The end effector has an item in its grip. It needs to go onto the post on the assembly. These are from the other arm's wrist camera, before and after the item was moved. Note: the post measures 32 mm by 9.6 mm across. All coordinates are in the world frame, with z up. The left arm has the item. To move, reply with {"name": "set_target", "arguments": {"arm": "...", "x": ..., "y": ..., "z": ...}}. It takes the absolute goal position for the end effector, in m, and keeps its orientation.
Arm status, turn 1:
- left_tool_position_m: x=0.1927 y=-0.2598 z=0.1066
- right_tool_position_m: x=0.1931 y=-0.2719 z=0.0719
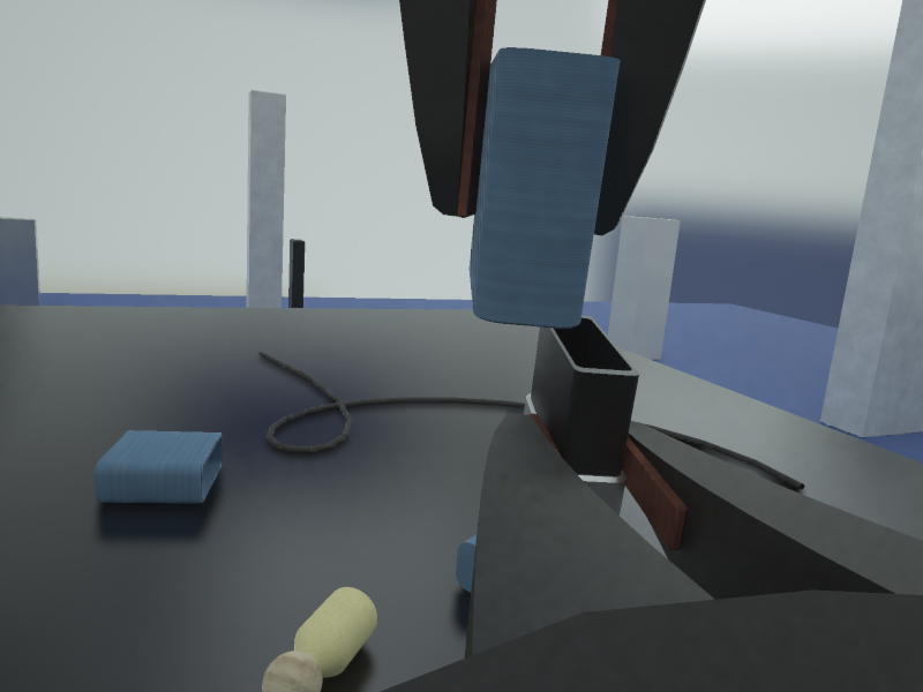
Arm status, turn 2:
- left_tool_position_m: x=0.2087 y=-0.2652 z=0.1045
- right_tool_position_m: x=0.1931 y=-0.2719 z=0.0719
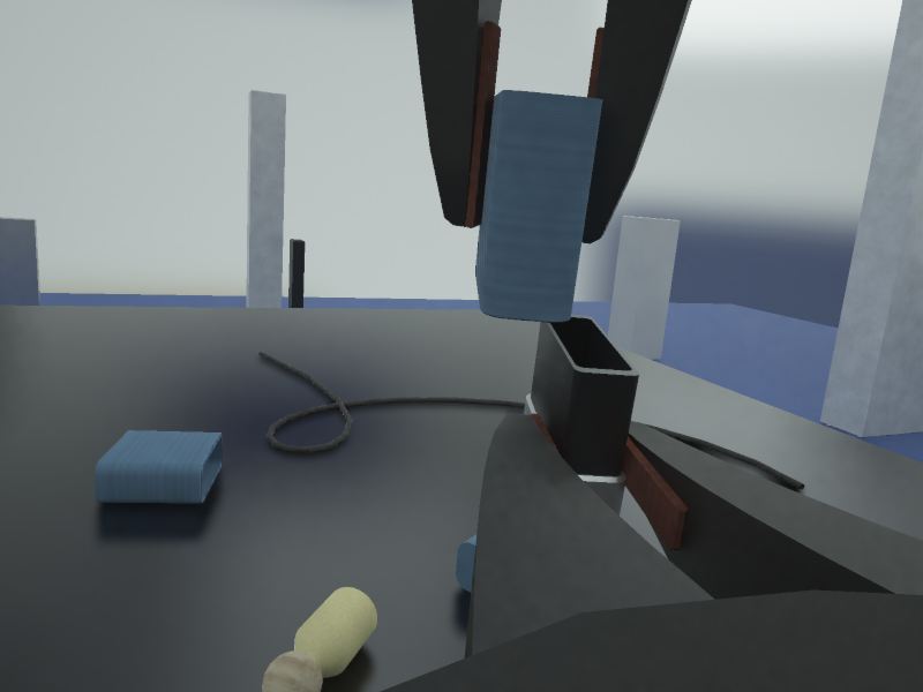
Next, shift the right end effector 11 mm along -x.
{"name": "set_target", "arguments": {"arm": "right", "x": 0.1821, "y": -0.2719, "z": 0.0719}}
